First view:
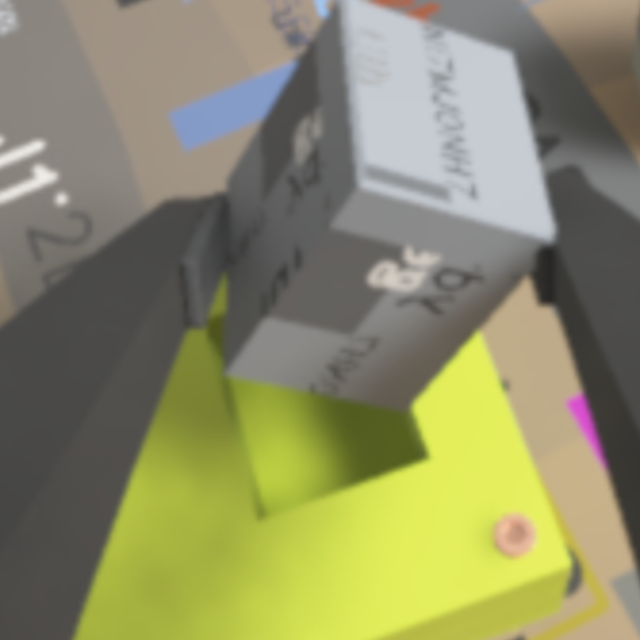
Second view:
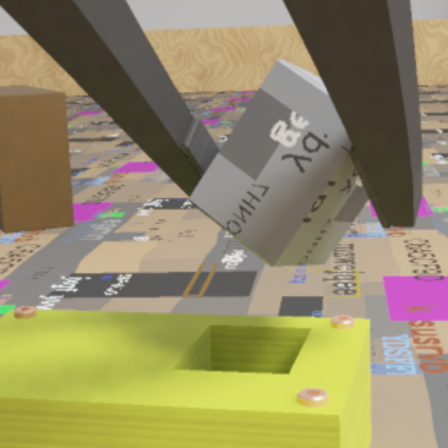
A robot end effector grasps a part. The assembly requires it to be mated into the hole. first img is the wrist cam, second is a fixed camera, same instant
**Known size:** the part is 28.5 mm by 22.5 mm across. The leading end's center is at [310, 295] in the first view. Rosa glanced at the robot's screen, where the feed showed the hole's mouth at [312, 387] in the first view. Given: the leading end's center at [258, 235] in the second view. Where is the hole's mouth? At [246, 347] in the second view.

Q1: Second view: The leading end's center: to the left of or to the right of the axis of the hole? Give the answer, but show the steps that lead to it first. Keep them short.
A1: Leading end at [258, 235], hole at [246, 347]
Gap along the axis ≈ 23.9 mm
Pushed straight in, it lands at [262, 345]
Its miss has a component of 16.0 px right
Scale that way ≈ 4.73 px/mm
Offset = 16.0 / 4.73 = 3.4 mm
Answer: right
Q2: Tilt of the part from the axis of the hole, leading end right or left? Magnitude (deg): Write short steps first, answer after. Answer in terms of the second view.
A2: Leading end at [258, 235]
20 mm back along its center line: [311, 155]
If it were straight, that would be at [255, 139]
The difference has a component of 55.3 px right
At about 4.91 px/mm, that's 55.3 / 4.91 = 11.3 mm
Its top leans asin(11.3 / 20) = 34° that way, so its leading end points left
Answer: left, 34°
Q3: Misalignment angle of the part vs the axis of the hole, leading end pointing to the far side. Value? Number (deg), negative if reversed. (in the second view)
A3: 4
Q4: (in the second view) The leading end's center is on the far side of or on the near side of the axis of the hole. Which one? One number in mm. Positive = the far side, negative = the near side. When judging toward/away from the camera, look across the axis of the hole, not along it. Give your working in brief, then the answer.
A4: The second view: leading end at [258, 235], hole at [246, 347]
The first view: leading end at [310, 295], hole at [312, 387]
Let g be the gap along the axis, d the offset away from the second view's camera, and s the offset to the right in the second view
s ≈ 3.4 mm
In the second view it looks 22.9 mm out along the axis: 0.95 g + 0.32 d = 22.9
In the first view it looks 10.3 mm out along the axis: 0.37 g + 0.91 d + 0.2 s = 10.3
Solving: g = 23.8 mm, d = 0.9 mm
Answer: 0.9
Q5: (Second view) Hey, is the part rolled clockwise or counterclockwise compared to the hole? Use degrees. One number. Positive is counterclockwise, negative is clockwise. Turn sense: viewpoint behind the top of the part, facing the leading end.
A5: -16
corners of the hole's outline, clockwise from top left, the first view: [202, 319], [362, 266], [431, 459], [257, 521]
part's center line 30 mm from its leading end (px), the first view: [430, 131]
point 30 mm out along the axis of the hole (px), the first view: [282, 293]
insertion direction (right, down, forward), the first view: [0.04, 0.53, 0.84]
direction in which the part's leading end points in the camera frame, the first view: [-0.48, 0.66, 0.58]
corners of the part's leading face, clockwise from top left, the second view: [191, 203], [247, 208], [319, 264], [270, 266]
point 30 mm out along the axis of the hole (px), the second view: [240, 207]
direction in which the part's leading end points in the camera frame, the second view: [-0.53, 0.82, 0.20]
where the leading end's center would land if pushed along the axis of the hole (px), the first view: [331, 368]
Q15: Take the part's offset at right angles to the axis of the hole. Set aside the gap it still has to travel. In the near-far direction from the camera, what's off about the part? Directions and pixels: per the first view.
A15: It's too far from the camera.
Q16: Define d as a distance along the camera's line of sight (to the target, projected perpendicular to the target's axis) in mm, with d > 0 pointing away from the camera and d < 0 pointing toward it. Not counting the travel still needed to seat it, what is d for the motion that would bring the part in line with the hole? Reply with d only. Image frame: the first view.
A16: -1.7
